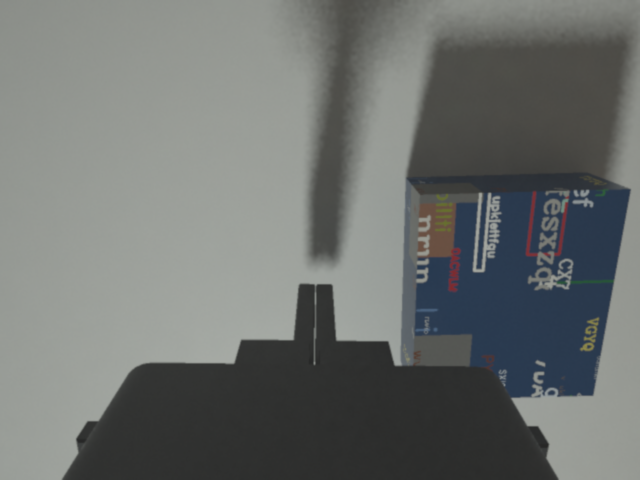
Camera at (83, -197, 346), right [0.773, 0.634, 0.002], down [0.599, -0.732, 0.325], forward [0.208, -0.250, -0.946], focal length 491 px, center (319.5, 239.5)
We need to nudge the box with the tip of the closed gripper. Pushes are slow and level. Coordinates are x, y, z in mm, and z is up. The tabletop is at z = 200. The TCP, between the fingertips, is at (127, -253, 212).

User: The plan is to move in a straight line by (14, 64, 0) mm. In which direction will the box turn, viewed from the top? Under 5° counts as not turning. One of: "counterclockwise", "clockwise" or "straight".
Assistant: clockwise
